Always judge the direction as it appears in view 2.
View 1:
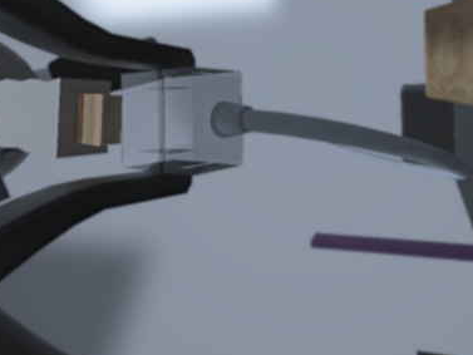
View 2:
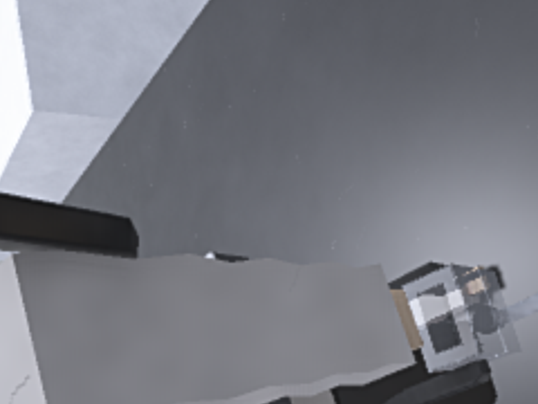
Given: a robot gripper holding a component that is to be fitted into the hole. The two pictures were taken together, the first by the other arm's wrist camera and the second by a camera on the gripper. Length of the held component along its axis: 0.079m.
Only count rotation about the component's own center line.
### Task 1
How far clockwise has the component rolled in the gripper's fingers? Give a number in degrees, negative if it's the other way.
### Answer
-19
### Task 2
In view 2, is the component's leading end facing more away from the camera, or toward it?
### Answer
away
